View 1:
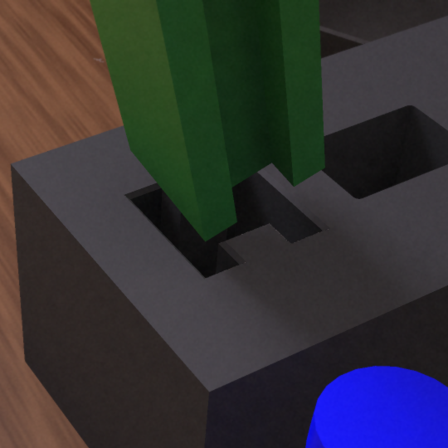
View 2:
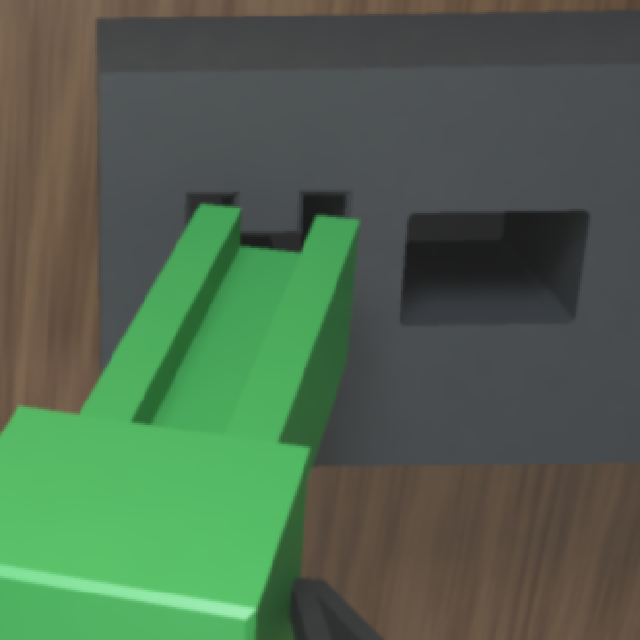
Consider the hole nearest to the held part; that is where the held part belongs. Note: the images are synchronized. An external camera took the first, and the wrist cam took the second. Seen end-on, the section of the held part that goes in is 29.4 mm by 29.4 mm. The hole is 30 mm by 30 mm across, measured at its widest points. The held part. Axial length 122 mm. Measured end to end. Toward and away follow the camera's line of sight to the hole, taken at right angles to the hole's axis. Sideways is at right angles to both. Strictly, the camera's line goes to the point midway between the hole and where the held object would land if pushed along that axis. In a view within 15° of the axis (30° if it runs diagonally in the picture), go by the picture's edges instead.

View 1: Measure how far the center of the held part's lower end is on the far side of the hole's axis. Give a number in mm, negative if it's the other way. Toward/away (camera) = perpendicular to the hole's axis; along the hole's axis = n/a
1.5
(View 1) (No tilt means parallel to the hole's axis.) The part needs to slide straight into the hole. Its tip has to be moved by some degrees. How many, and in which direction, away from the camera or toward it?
18 degrees, toward the camera.
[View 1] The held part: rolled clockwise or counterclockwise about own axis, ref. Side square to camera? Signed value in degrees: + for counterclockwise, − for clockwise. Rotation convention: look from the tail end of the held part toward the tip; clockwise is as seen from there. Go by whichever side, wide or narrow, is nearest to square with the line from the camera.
26
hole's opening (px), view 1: (225, 211)
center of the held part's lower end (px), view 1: (225, 158)
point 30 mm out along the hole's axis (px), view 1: (235, 92)
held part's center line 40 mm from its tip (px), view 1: (204, 25)
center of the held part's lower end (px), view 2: (274, 284)
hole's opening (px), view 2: (265, 272)
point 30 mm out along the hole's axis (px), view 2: (284, 323)
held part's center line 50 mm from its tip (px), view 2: (215, 420)
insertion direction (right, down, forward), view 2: [0.00, -0.45, 0.89]
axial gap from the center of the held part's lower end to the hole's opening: 12.8 mm
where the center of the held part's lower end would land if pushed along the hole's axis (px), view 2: (267, 264)
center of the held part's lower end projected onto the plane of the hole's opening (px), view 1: (221, 206)
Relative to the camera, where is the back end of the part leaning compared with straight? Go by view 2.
Away from the camera
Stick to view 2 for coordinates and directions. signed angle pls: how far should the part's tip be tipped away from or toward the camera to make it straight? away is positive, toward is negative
+2°
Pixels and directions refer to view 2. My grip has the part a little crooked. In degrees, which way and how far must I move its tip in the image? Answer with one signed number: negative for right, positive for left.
19°
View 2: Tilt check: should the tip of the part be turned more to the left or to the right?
left
